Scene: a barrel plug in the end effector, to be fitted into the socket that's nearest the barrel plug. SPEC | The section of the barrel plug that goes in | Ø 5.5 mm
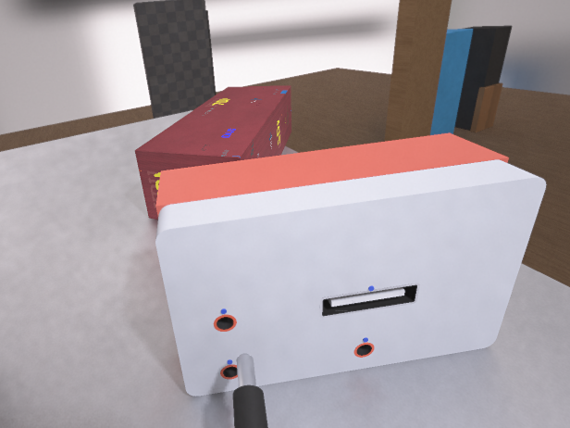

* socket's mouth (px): x=225, y=323
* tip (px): x=244, y=357
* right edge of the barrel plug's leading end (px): x=250, y=356
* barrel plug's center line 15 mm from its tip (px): x=249, y=410
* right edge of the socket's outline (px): x=233, y=321
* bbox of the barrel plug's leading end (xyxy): [238, 353, 250, 361]
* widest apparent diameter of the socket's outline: 18 px
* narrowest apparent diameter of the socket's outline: 13 px
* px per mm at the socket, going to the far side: 2.1
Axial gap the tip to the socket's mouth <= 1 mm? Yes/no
no
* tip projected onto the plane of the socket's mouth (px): x=240, y=333
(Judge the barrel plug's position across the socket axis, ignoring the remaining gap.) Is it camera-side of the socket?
No.
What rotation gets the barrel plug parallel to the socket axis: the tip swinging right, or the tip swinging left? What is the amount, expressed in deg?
left, 5.3 degrees
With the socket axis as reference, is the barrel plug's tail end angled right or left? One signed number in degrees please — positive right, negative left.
-5.3
